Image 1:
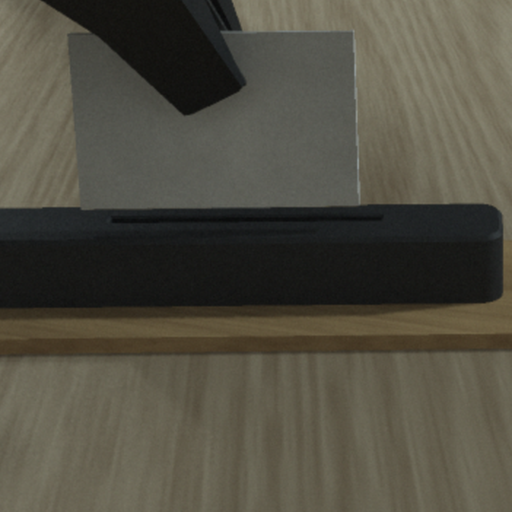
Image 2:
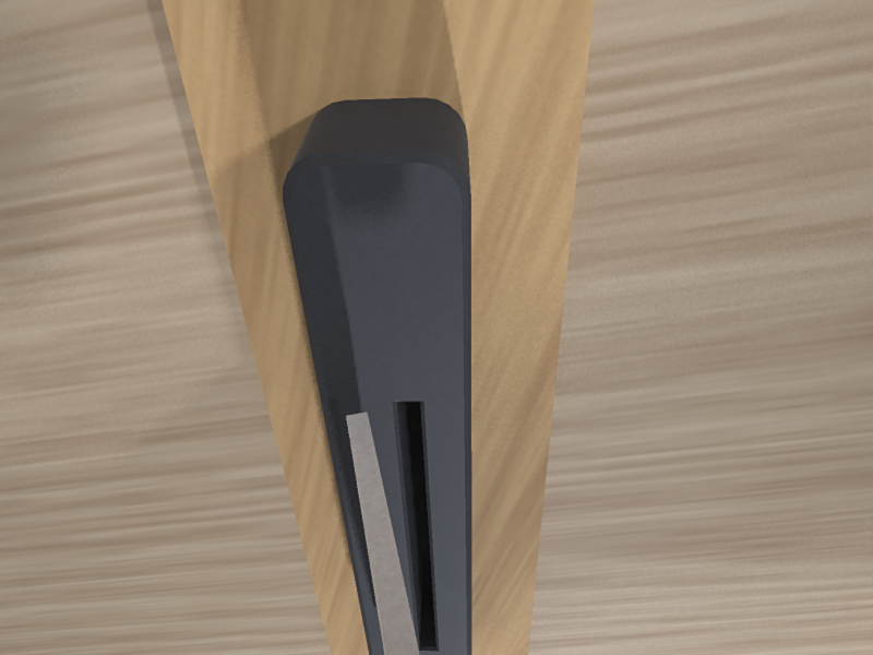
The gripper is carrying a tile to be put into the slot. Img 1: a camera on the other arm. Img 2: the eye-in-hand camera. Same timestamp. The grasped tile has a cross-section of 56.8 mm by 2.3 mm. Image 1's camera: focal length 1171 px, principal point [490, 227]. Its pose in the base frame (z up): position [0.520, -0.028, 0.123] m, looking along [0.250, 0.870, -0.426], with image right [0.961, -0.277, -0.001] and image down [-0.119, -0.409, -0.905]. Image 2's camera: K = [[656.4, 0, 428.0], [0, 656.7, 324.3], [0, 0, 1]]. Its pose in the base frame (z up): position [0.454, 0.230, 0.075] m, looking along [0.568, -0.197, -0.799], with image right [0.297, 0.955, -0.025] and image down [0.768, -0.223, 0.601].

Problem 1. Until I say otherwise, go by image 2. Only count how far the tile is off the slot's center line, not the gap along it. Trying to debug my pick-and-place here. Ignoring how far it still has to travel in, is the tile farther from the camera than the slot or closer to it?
Closer

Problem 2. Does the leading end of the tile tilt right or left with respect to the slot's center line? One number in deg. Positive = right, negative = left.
-14

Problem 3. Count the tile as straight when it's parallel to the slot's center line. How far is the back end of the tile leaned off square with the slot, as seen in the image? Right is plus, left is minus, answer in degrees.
14°

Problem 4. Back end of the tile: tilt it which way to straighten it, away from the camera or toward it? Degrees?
Away from the camera, 2°

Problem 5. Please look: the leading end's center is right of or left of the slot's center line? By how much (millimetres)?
6 mm left

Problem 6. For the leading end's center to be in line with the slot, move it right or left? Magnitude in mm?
6 mm right

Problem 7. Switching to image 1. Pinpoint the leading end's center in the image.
[221, 207]

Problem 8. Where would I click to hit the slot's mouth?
[245, 218]

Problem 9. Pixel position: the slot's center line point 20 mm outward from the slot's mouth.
[236, 129]

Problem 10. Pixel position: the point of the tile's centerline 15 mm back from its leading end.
[217, 134]

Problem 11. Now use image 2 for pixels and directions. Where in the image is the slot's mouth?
[419, 549]

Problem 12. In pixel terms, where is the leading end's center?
[378, 564]

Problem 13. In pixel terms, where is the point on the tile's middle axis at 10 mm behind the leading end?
[391, 635]

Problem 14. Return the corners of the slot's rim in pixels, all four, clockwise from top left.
[396, 404], [420, 404], [436, 649], [419, 649]

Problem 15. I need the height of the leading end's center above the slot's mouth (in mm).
5

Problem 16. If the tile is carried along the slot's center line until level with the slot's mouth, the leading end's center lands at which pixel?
[381, 533]

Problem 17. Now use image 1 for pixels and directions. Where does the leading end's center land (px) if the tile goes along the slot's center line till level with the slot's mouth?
[223, 228]
